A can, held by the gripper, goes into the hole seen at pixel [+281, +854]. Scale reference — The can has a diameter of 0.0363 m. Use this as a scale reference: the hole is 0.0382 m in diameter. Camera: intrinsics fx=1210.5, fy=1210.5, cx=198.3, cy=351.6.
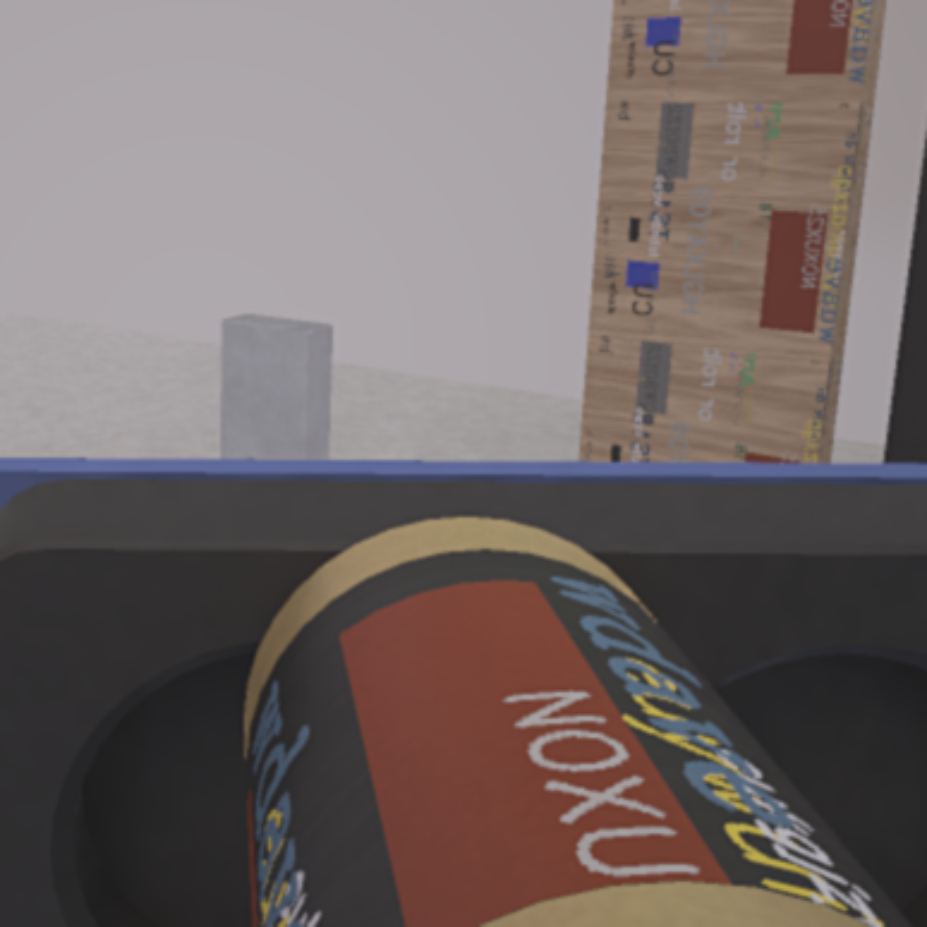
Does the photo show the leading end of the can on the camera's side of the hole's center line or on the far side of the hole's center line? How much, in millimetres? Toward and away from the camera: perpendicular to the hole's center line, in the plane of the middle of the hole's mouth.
Camera's side, 11.2 mm

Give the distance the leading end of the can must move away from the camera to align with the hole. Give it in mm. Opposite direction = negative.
11.2

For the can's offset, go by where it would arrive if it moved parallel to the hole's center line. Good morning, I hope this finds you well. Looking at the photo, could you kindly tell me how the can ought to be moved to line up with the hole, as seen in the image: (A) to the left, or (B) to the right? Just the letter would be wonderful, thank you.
A

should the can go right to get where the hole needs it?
no
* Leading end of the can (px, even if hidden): (453,707)
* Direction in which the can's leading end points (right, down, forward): [0.01, -0.21, 0.98]
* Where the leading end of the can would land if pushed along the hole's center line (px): (450,700)
